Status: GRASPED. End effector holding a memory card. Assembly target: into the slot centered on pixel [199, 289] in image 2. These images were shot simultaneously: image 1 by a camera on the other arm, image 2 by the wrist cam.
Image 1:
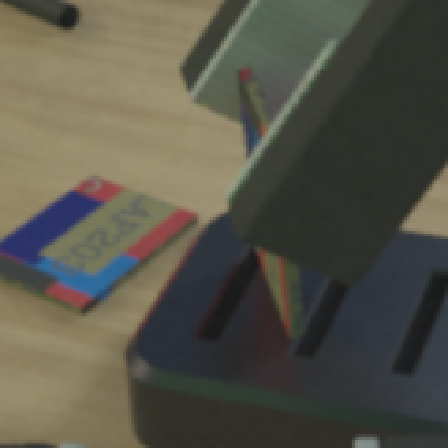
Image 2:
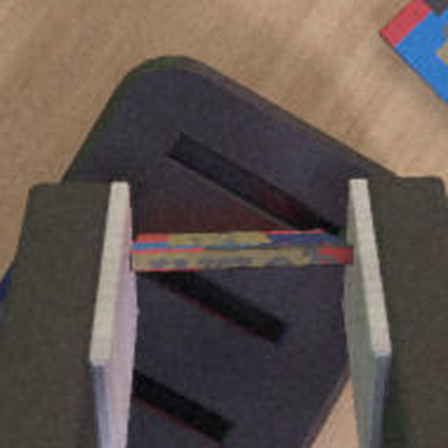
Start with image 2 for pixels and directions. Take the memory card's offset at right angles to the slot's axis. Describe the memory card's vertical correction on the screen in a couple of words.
Move it down
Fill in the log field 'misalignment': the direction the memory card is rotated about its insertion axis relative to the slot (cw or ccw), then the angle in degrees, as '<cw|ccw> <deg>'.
ccw 30.8
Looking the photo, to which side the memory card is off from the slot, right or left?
Right
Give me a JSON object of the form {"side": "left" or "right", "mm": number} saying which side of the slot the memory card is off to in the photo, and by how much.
{"side": "right", "mm": 4}
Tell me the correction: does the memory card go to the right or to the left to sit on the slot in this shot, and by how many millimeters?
To the left, 4 millimeters
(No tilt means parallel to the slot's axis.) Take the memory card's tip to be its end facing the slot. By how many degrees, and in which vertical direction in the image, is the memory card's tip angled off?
2.5° down
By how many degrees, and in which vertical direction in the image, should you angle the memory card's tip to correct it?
2.5° up
